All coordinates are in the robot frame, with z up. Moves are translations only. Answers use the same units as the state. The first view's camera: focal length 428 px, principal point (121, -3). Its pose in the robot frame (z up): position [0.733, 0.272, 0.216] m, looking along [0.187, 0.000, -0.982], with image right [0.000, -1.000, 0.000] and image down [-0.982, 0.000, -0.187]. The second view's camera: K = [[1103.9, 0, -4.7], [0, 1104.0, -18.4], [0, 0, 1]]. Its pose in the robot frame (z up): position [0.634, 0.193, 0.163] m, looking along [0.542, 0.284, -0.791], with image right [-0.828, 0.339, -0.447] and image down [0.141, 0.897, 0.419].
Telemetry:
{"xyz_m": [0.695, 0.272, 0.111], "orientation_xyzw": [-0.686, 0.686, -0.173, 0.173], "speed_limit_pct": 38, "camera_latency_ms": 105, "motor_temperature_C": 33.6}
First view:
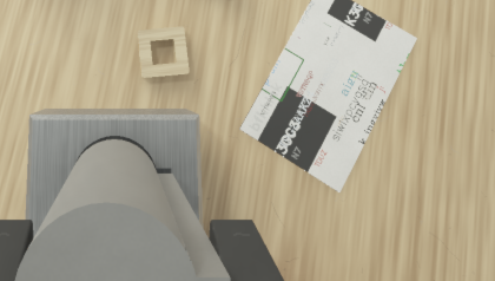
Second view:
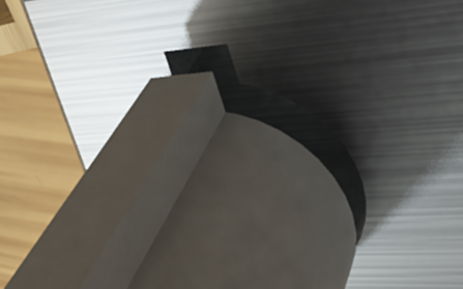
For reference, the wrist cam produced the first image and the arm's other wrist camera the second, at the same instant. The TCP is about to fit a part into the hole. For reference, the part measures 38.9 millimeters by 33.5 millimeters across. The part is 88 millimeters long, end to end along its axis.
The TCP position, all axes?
[0.695, 0.272, 0.111]
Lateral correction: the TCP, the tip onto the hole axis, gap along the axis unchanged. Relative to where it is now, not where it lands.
[0.000, 0.000, 0.000]
